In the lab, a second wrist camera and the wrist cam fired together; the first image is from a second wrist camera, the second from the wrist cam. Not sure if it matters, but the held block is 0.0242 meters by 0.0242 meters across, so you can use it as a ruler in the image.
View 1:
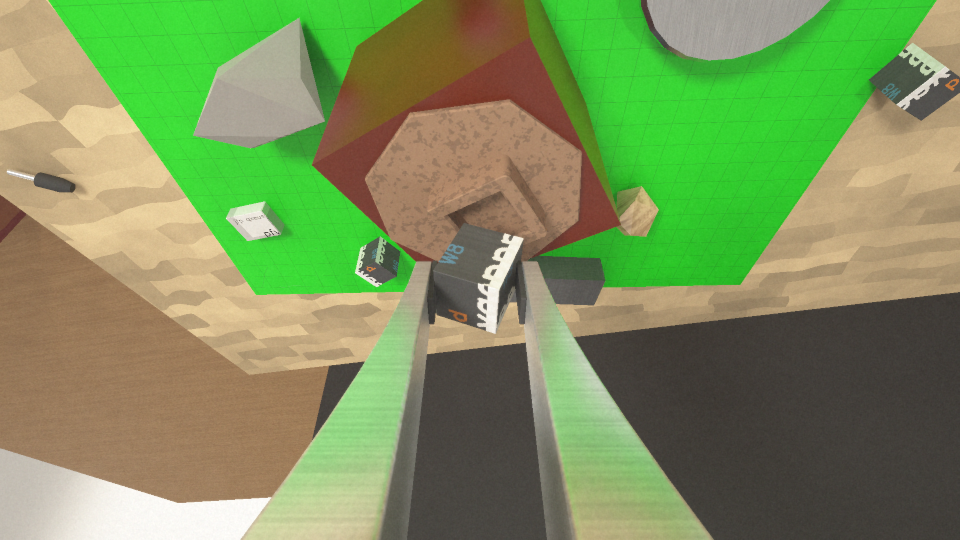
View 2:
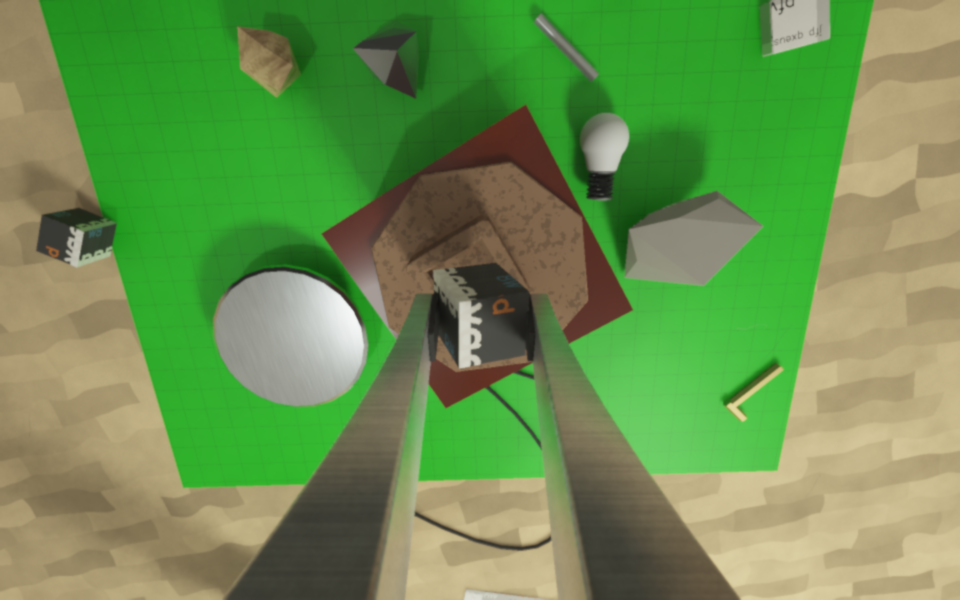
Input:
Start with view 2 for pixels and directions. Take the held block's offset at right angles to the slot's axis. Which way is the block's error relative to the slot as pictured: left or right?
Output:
Left

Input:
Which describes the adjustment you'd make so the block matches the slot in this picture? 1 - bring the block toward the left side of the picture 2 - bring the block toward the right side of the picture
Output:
2

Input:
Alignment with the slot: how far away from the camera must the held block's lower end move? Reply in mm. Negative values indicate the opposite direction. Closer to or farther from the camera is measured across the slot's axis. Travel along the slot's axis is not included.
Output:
0

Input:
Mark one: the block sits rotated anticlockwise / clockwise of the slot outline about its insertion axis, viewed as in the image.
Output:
clockwise

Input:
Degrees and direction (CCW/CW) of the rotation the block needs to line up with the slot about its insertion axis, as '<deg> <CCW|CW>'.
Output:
31 CCW

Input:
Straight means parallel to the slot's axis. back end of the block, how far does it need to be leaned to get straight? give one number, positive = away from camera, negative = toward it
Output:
-4°
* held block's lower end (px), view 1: (492, 253)
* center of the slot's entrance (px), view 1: (488, 224)
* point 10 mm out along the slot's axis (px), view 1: (488, 241)
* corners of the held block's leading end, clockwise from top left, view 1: (464, 222), (523, 237), (518, 282), (464, 266)
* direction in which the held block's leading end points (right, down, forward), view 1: [0.36, -0.65, 0.67]
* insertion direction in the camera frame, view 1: [0.00, -0.77, 0.64]
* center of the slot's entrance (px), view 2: (469, 283)
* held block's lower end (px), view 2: (465, 296)
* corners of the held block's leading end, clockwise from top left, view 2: (433, 269), (495, 262), (494, 319), (434, 329)
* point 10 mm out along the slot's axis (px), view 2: (468, 290)
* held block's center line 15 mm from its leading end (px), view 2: (479, 312)
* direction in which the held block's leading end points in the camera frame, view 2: [-0.36, -0.40, 0.84]
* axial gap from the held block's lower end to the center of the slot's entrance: 16 mm
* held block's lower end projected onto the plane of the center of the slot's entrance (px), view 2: (466, 283)
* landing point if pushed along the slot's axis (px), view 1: (491, 224)

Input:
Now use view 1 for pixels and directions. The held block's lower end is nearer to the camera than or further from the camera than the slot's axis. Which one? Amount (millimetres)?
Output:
0 mm

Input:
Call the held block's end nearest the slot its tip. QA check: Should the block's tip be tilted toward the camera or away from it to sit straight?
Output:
The tip should be tilted 7° toward the camera.

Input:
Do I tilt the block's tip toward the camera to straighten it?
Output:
Yes.

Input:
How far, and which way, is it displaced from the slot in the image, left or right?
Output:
1 mm right

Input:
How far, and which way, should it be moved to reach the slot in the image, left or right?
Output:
1 mm left
